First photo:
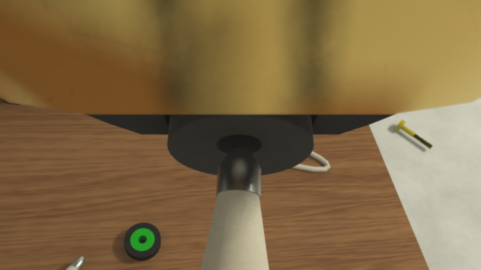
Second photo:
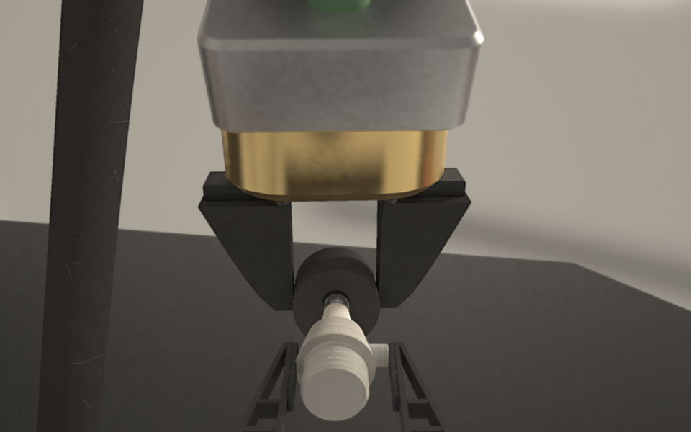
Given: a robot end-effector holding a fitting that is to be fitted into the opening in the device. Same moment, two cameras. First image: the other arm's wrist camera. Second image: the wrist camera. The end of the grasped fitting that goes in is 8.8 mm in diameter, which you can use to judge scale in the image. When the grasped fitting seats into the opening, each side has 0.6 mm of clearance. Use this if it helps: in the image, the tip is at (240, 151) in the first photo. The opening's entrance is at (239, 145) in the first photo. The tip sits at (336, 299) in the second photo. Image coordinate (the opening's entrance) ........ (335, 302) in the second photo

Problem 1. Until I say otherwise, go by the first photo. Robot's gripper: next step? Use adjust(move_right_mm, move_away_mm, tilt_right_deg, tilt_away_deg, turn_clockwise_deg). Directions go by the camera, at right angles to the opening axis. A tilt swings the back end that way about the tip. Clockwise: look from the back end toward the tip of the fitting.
adjust(-0.2, 2.6, 2, -1, 0)
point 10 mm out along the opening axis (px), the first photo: (239, 189)
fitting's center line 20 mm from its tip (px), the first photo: (236, 250)
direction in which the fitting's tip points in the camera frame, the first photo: [0.04, -0.90, 0.44]
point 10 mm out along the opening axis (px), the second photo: (336, 316)
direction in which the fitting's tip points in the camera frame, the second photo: [0.00, -0.35, 0.94]
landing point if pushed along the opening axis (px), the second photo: (336, 295)
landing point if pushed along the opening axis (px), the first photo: (240, 139)
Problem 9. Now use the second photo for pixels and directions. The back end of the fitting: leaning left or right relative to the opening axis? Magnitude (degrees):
left, 2.4°
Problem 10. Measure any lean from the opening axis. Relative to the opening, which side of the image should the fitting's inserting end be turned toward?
Left
